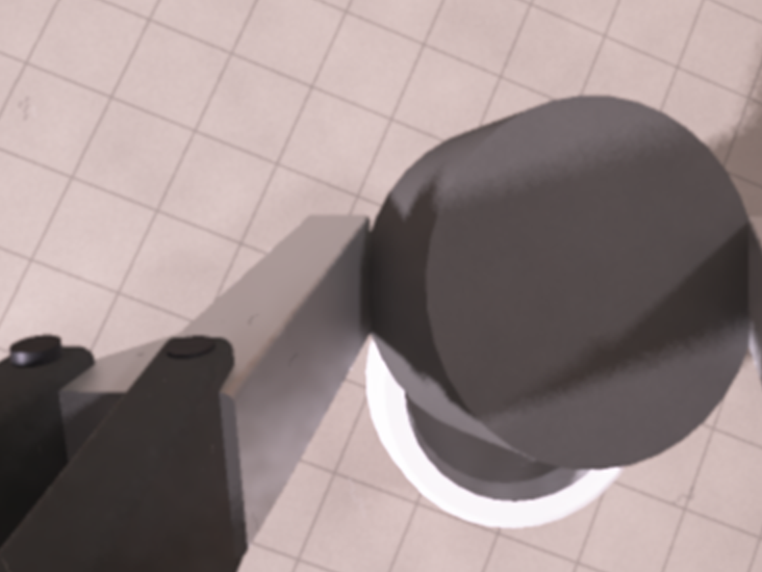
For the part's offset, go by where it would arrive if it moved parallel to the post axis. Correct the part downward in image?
Yes

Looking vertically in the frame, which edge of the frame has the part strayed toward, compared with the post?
The top edge

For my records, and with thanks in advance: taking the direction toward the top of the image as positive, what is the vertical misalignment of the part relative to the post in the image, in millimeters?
+17.9 mm

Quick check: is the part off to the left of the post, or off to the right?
It's off to the left.

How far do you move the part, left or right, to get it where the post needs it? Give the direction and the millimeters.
1.5 mm right

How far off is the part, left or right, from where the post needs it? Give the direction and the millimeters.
1.5 mm left

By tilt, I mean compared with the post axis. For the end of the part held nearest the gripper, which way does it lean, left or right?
right

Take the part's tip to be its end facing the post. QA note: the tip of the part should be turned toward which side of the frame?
Right

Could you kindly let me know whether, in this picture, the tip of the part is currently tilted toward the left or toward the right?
The tip is tilted toward the left.
